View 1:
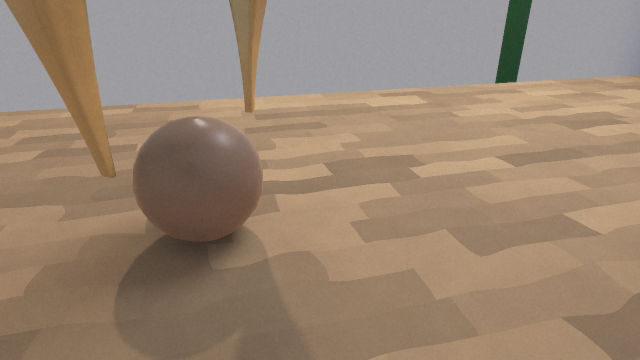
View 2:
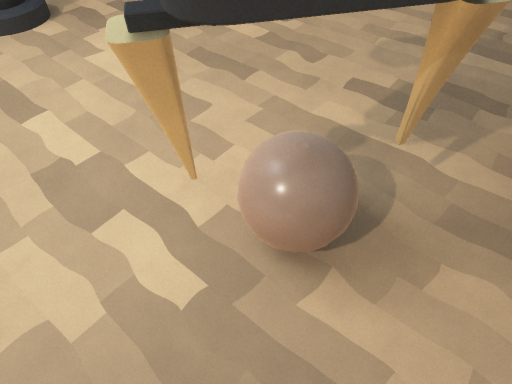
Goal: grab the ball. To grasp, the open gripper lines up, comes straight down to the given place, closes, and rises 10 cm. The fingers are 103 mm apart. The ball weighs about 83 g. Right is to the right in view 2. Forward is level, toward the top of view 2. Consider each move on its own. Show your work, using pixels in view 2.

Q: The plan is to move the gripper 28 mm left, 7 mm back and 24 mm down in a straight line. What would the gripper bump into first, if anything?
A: Path of the gripper's tip: [301, 158] to [244, 200]
Height above the table: 55 mm to 31 mm
After 27 mm, a finger hits the ball at [354, 174].
Answer: The ball

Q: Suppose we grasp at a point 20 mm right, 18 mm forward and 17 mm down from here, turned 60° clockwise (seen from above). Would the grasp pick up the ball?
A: Open fingertips: [267, 119] and [415, 210]
Their height above the table: 38 mm
Way in: clear.
The fingers overlap it by 14 mm from their tips.
They only catch its edge, so the first finger pushes it aside.
Answer: No.
